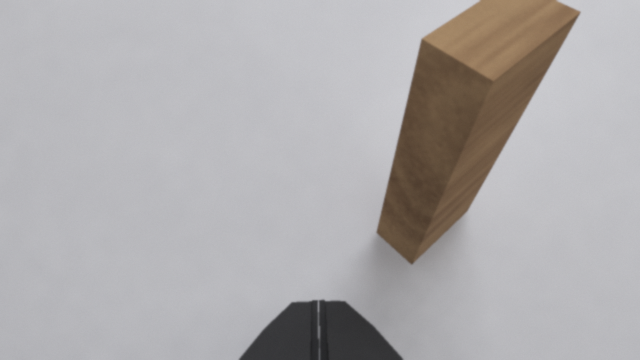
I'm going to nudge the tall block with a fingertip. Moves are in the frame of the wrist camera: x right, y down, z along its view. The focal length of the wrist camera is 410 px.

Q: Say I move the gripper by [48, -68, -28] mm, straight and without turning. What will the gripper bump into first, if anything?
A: The tall block
